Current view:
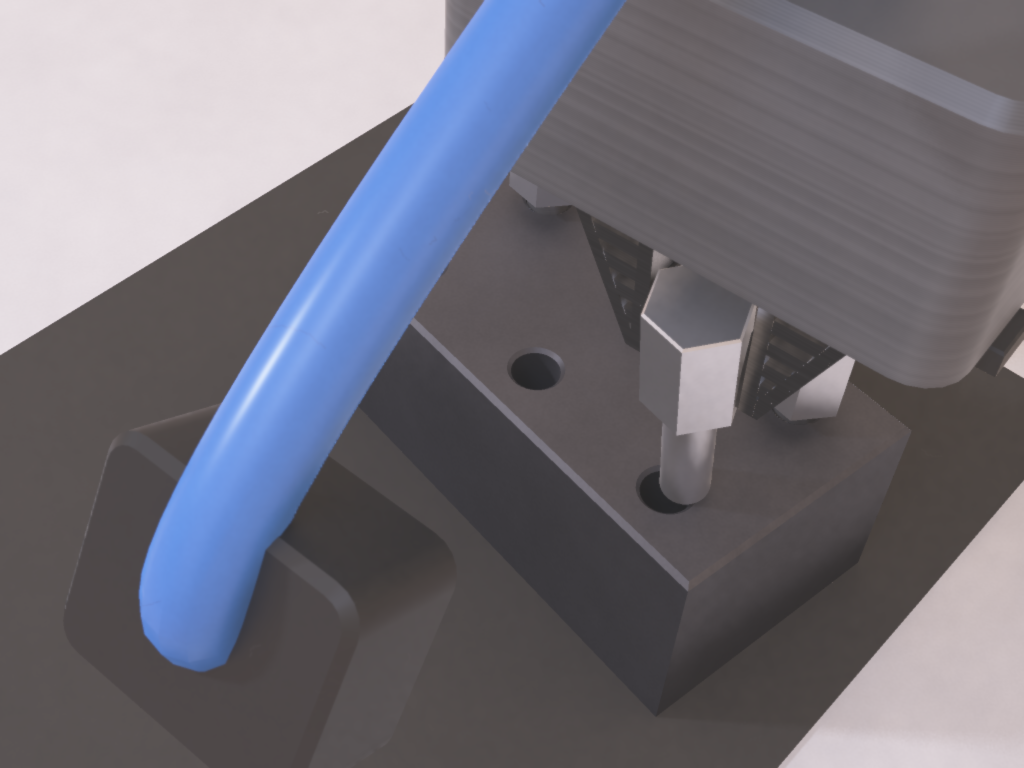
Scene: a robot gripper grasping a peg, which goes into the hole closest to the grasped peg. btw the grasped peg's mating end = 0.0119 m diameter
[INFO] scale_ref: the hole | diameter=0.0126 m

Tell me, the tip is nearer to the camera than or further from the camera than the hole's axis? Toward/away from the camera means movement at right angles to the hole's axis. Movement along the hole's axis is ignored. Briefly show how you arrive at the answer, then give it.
Tip at (685, 481), hole at (666, 489)
Gap along the axis ≈ 1.4 mm
Pushed straight in, it lands at (684, 485)
Its miss has a component of 7.8 px further from the camera
Scale that way ≈ 3.35 px/mm
Offset = 7.8 / 3.35 = 2.3 mm
=> Further

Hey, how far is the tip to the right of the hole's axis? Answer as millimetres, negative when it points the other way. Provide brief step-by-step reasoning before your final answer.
Tip at (685, 481), hole at (666, 489)
Gap along the axis ≈ 1.4 mm
Pushed straight in, it lands at (684, 485)
Its miss has a component of 16.1 px to the right
Scale that way ≈ 4.31 px/mm
Offset = 16.1 / 4.31 = 3.7 mm
=> 3.7

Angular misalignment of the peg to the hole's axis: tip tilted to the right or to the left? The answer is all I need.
Right

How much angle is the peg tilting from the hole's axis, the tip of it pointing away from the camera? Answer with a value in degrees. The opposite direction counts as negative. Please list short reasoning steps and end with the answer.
Tip at (685, 481)
50 mm back along its center line: (694, 366)
If it were straight, that would be at (719, 334)
The difference has a component of 33.4 px nearer to the camera
At about 3.49 px/mm, that's 33.4 / 3.49 = 9.6 mm
Its tail end leans asin(9.6 / 50) = 11° that way, so its tip points further from the camera
=> 11

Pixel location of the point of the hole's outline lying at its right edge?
(693, 495)

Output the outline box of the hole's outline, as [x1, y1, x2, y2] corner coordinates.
[640, 468, 693, 510]

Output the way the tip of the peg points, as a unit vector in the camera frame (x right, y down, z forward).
[0.07, 0.53, 0.85]

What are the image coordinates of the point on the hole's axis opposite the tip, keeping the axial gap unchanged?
(667, 485)
